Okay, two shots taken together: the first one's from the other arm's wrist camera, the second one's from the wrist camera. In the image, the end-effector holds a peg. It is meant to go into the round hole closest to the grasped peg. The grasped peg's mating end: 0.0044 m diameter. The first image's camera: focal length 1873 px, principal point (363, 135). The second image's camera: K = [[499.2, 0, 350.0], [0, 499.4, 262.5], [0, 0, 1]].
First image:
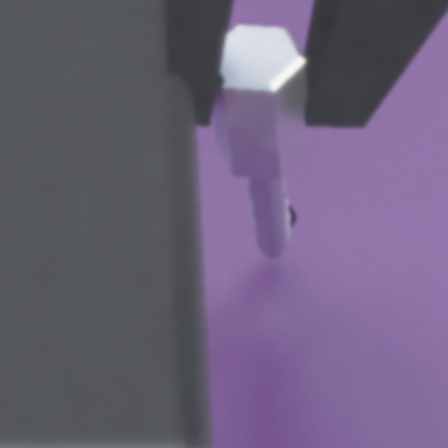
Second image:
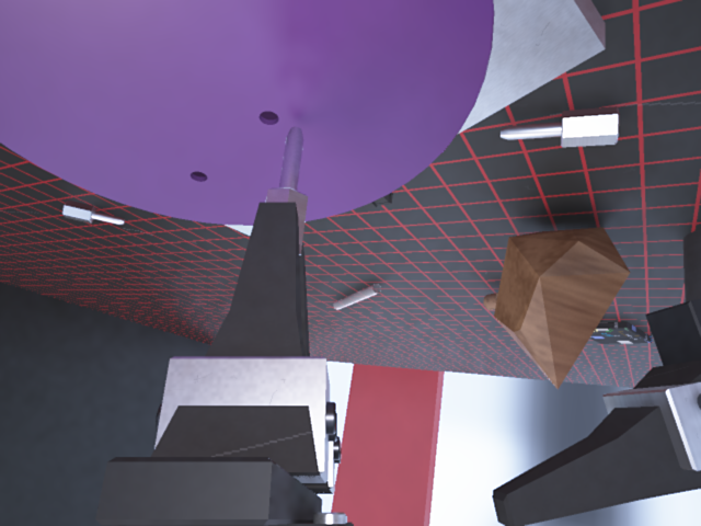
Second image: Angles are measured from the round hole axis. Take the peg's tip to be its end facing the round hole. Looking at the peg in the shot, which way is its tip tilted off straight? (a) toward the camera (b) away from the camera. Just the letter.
a
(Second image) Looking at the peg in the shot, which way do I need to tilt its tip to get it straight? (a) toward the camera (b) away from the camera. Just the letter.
b
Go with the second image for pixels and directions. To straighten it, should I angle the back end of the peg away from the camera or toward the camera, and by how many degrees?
Toward the camera, 11.3 degrees
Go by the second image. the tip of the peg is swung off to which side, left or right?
right
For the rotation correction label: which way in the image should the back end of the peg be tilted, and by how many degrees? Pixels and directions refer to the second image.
Right, 3.3°
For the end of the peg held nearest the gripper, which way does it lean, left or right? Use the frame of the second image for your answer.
left
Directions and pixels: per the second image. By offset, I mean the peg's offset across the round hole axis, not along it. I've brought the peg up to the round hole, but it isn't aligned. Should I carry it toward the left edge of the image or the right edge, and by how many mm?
The left edge, 7 mm
